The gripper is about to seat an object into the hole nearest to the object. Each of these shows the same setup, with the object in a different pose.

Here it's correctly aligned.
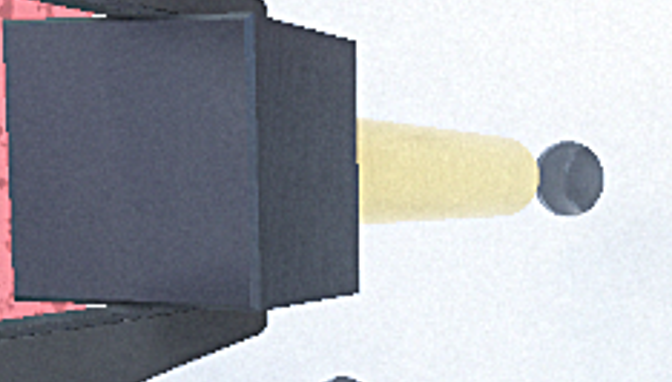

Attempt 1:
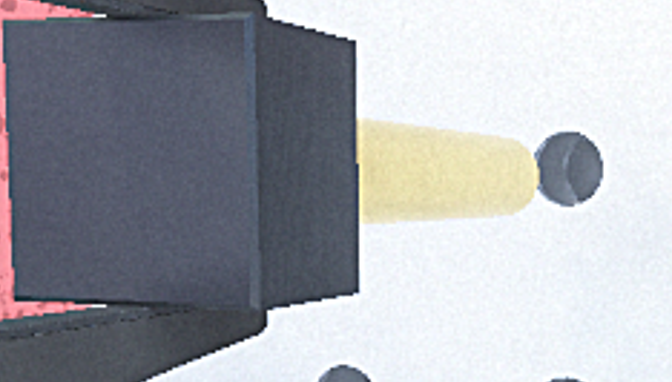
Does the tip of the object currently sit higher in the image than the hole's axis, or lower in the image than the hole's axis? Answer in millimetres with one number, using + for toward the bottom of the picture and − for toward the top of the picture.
+1.8

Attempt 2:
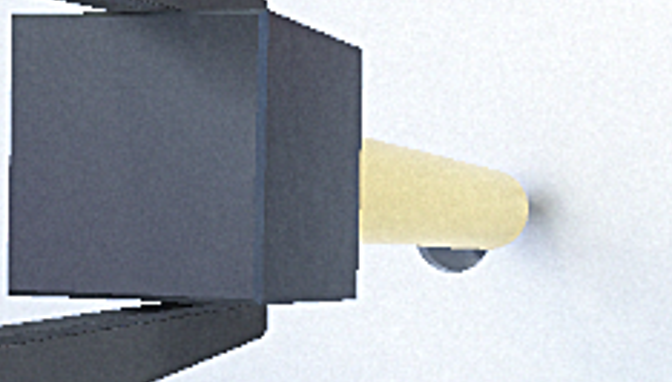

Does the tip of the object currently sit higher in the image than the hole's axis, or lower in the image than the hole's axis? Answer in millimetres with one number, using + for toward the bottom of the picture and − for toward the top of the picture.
-2.8

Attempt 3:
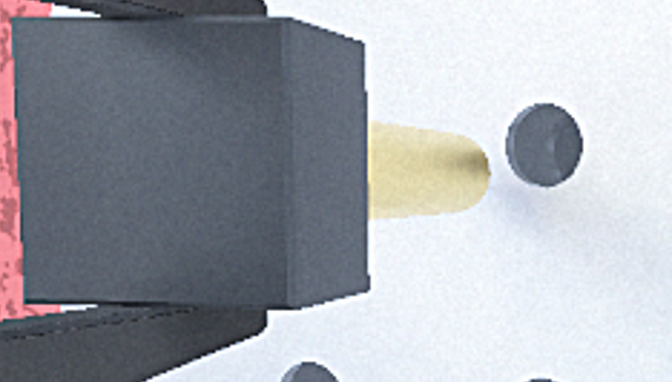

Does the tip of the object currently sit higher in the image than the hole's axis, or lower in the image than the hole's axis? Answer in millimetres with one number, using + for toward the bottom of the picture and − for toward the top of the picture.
+5.2

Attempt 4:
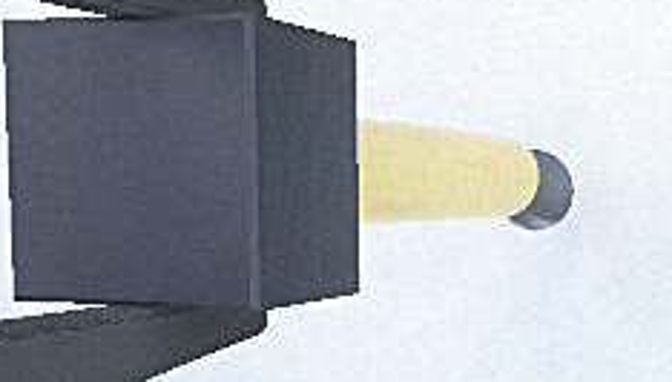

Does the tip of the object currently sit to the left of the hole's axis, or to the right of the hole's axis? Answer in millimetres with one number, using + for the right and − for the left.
-0.2

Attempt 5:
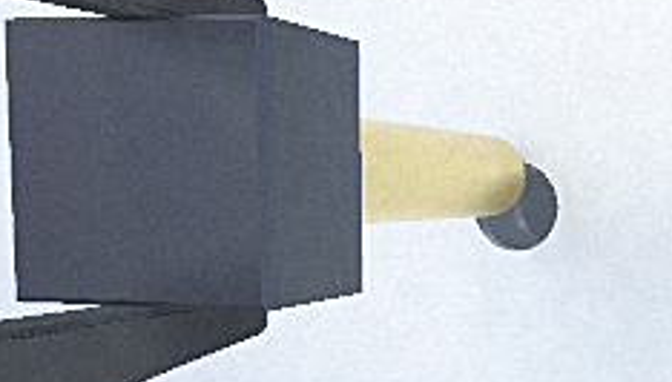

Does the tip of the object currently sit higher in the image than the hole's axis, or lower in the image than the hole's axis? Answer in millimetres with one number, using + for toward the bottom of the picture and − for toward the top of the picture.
-4.5

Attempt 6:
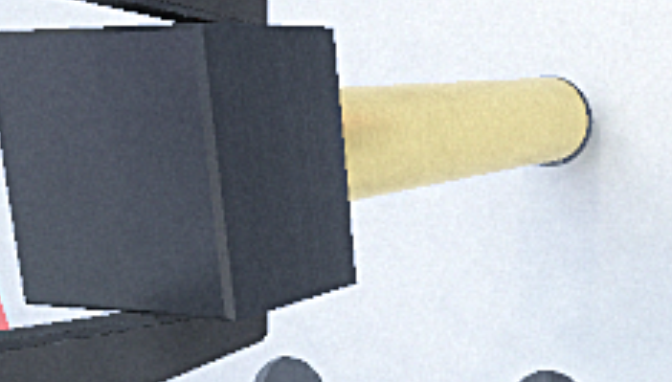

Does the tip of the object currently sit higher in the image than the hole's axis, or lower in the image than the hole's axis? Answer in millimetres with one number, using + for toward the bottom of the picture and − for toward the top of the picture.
-0.6

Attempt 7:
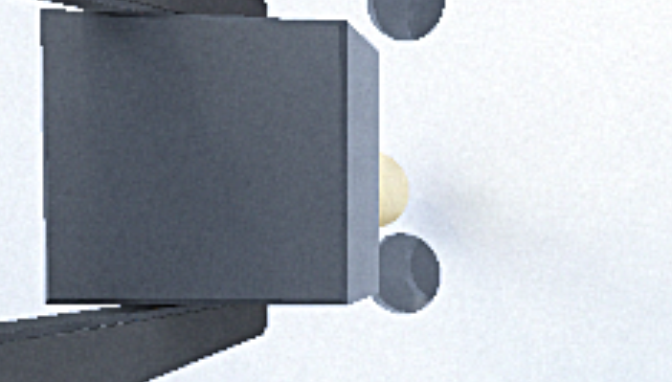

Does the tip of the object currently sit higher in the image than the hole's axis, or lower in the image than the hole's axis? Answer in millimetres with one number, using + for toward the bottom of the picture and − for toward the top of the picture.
-13.3
